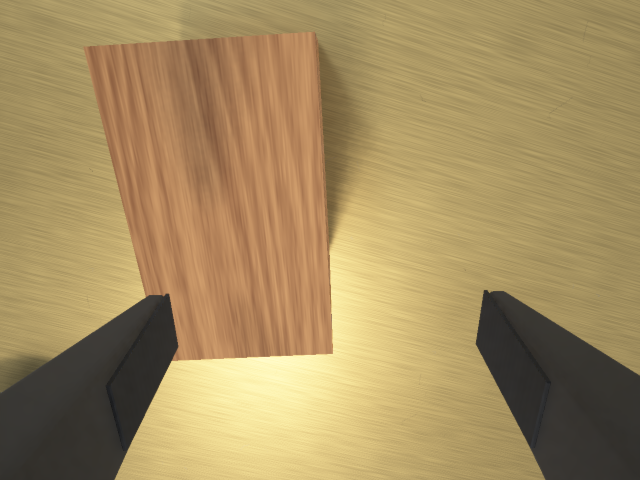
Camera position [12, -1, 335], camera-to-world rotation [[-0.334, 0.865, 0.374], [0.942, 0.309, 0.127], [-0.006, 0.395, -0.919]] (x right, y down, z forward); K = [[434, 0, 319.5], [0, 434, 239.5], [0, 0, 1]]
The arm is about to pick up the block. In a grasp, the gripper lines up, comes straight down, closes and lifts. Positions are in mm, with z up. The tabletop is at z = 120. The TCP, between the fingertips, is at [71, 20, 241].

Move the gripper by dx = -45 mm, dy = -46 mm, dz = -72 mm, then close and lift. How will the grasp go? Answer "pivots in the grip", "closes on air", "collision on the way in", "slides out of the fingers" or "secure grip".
secure grip

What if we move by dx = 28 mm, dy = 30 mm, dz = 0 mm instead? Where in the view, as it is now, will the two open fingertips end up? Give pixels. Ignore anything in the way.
[255, 428] and [525, 426]

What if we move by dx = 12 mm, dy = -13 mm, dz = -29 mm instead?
[154, 289] and [394, 286]

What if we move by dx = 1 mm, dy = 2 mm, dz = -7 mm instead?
[187, 310] and [473, 307]

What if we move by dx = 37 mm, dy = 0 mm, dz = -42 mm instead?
[188, 336] and [395, 334]

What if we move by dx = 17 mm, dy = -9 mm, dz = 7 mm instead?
[117, 380] and [425, 377]

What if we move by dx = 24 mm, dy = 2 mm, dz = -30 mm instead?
[193, 329] and [422, 327]

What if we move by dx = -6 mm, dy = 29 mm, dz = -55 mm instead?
[298, 247] and [507, 245]
